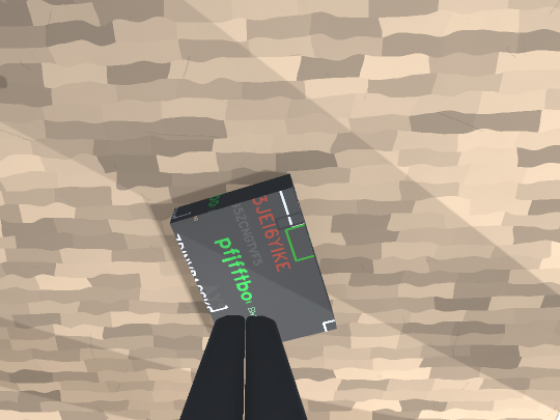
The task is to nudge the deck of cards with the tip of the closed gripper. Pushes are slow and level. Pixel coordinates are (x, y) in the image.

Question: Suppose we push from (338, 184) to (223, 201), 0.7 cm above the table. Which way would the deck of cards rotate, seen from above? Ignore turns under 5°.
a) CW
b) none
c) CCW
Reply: c
